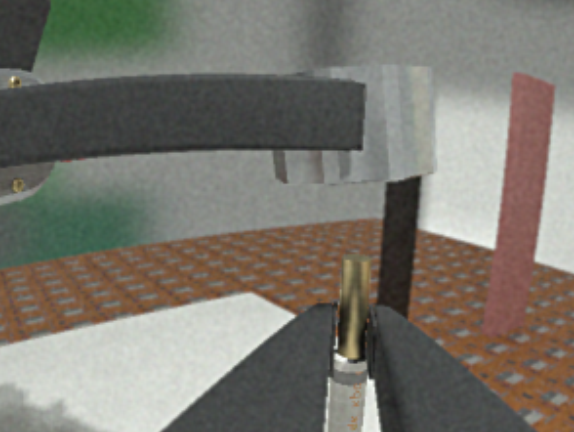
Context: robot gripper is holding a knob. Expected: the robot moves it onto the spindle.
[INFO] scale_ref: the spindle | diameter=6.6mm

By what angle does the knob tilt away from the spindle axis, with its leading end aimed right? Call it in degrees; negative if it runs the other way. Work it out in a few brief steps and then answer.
Leading end at (356, 173)
20 mm back along its center line: (348, 79)
If it were straight, that would be at (361, 79)
The difference has a component of 12.8 px left
At about 4.88 px/mm, that's 12.8 / 4.88 = 2.6 mm
Its tail end leans asin(2.6 / 20) = 7° that way, so its leading end points right
Answer: 7
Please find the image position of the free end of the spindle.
(357, 257)
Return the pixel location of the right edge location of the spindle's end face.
(372, 258)
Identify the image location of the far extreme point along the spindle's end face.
(357, 254)
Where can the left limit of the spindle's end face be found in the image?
(342, 256)
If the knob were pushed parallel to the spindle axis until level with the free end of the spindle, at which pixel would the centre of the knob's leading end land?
(351, 257)
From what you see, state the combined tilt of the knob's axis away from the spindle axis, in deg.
8
